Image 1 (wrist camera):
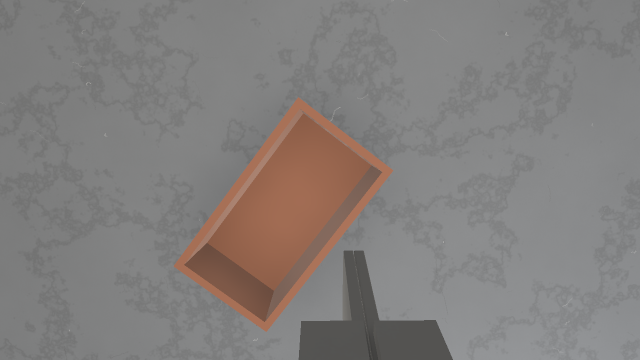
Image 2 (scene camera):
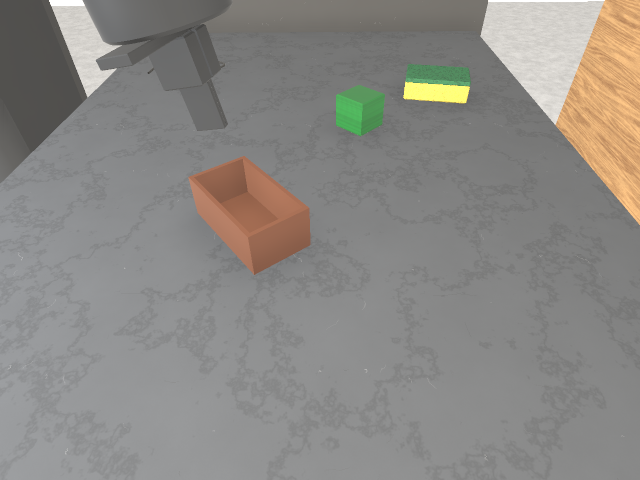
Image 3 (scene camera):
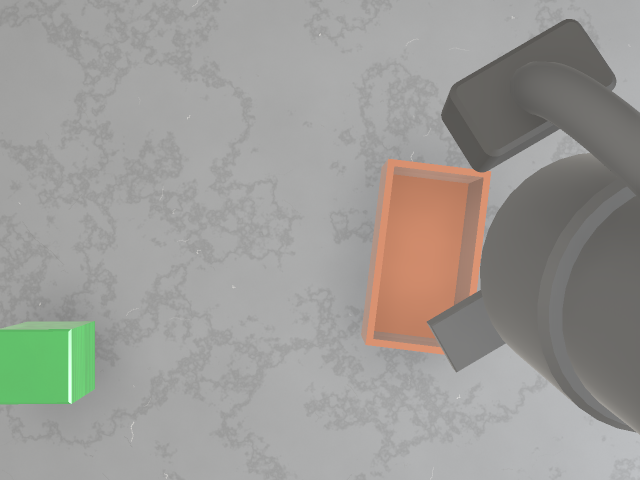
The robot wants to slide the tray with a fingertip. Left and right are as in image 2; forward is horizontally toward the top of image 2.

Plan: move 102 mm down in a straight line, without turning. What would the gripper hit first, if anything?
The tray
